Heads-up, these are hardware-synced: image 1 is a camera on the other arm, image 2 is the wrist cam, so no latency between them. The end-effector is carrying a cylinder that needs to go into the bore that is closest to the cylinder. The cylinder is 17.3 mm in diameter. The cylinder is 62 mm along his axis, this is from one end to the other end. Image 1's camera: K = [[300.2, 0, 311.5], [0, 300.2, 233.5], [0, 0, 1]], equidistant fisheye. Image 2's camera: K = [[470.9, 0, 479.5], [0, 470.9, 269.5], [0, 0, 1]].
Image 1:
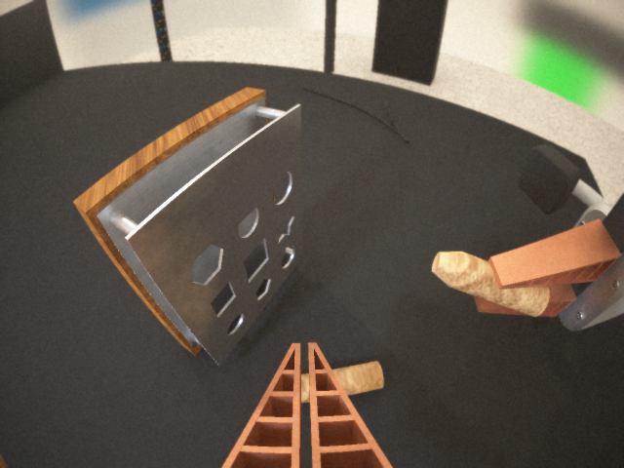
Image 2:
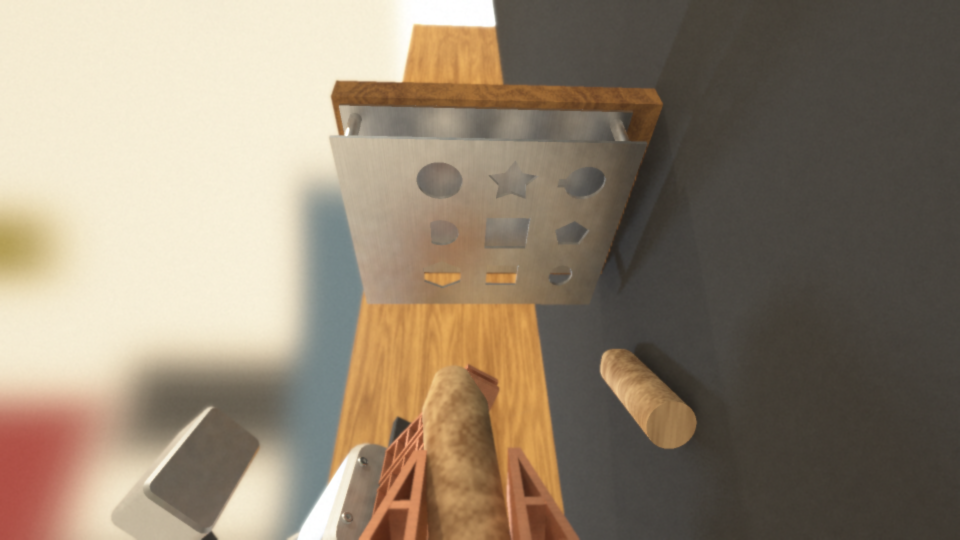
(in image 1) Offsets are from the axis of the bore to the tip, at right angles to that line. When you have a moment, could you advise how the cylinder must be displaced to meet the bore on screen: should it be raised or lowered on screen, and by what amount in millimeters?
Raised, 5.5 mm
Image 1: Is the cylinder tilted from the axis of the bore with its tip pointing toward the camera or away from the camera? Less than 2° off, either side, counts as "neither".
Toward
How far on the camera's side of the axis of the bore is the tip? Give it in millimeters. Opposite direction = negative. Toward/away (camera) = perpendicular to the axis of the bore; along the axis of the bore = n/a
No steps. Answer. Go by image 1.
-2.5
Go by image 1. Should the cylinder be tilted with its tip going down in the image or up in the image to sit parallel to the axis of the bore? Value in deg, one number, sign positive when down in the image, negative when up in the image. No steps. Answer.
-2.5
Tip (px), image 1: (436, 262)
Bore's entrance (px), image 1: (282, 188)
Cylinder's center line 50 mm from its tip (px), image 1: (521, 293)
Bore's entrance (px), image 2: (439, 181)
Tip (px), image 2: (451, 376)
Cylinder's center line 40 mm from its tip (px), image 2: (468, 527)
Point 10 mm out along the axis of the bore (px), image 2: (438, 198)
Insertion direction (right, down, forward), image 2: [-0.03, -0.76, 0.65]
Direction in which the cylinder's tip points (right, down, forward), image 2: [-0.14, -0.64, 0.76]
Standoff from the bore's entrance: 83.1 mm
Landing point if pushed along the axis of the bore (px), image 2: (453, 185)
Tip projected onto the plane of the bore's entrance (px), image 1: (281, 199)
